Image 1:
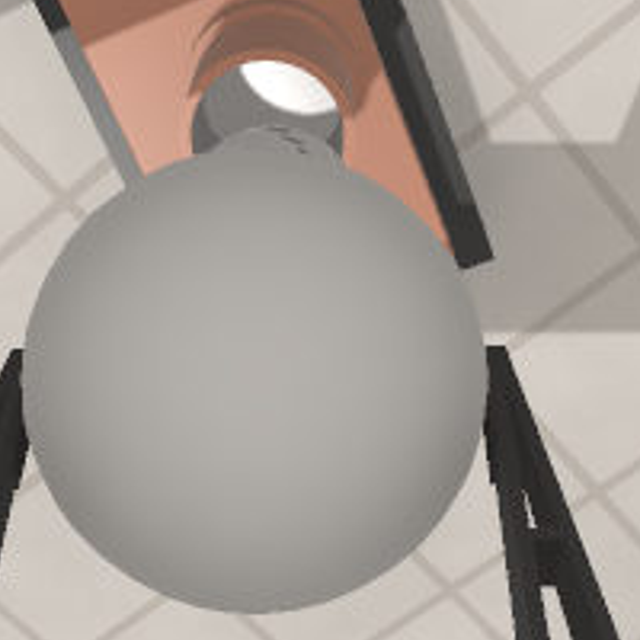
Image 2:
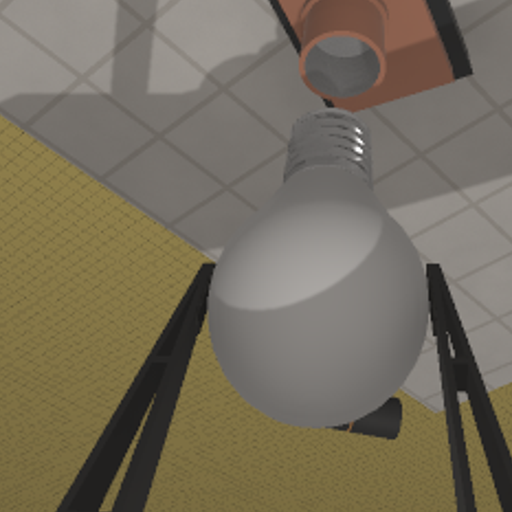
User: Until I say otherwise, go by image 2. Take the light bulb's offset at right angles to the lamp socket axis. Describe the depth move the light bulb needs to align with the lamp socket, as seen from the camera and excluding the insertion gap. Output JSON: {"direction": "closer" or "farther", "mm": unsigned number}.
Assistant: {"direction": "closer", "mm": 1}

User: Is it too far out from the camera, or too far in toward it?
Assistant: Too far out from the camera, 1 mm.

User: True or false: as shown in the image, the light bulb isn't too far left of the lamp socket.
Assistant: False
